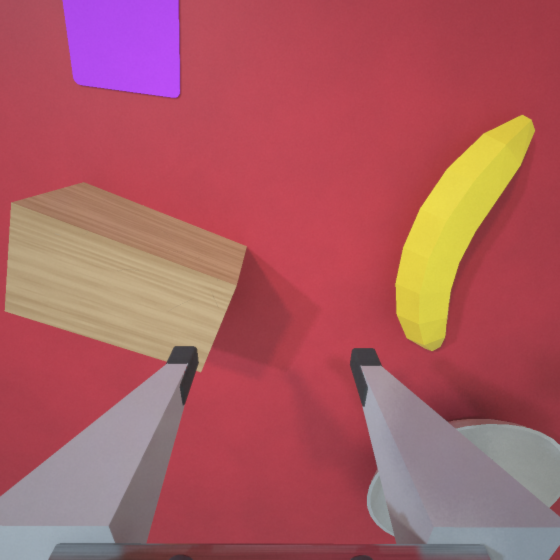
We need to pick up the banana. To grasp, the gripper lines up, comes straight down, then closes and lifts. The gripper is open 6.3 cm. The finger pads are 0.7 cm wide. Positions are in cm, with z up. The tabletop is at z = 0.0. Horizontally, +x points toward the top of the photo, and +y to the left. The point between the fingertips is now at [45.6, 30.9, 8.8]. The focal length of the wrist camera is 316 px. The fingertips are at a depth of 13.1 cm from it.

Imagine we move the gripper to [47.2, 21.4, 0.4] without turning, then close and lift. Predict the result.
It's held firmly, and lifts cleanly.

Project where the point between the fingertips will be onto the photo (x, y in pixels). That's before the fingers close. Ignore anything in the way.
[426, 248]

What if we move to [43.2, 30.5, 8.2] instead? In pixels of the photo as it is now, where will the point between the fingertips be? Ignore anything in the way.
[284, 387]

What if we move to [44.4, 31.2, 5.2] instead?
[270, 330]

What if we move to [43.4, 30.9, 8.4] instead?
[275, 387]
